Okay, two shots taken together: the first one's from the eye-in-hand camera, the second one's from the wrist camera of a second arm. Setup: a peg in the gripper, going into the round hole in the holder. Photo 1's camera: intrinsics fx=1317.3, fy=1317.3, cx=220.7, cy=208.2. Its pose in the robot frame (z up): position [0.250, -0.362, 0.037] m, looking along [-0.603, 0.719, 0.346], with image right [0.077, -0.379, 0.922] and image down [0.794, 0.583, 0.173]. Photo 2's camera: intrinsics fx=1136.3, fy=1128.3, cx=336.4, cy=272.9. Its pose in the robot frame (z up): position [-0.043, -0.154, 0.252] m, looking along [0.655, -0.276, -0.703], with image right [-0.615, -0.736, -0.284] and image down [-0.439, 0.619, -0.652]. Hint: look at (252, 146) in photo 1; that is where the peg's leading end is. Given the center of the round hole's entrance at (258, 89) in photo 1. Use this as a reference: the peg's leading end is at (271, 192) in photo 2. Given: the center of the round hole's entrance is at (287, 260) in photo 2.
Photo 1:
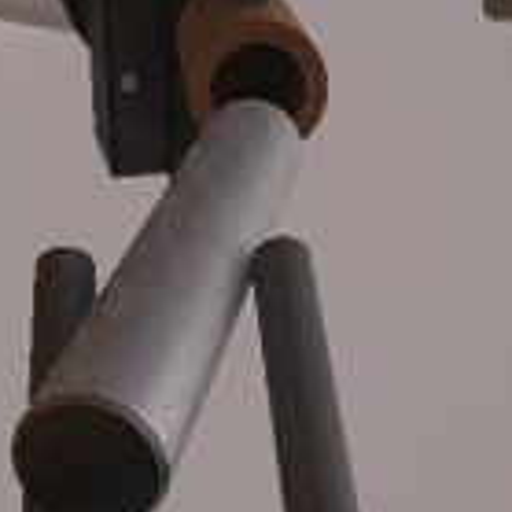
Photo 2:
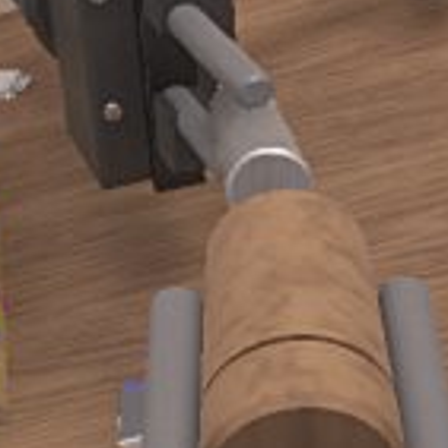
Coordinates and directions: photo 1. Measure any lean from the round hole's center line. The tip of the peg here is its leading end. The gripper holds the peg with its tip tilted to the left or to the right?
The tip is tilted to the right.

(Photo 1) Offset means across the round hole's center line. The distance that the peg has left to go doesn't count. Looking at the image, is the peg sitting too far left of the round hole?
Yes

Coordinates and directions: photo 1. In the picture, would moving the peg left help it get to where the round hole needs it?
No

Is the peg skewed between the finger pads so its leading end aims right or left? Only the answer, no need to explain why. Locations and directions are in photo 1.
right

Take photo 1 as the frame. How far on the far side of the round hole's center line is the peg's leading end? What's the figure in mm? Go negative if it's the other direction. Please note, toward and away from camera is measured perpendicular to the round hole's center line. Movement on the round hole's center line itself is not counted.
1

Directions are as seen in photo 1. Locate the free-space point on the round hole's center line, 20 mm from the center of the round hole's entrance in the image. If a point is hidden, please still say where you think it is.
(269, 117)

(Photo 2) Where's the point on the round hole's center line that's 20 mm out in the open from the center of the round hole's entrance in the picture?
(283, 200)

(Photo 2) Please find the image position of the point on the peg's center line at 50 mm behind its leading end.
(253, 141)

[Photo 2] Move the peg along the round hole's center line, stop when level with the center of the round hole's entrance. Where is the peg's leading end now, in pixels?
(276, 280)

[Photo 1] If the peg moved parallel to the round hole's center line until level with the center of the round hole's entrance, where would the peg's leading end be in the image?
(237, 100)
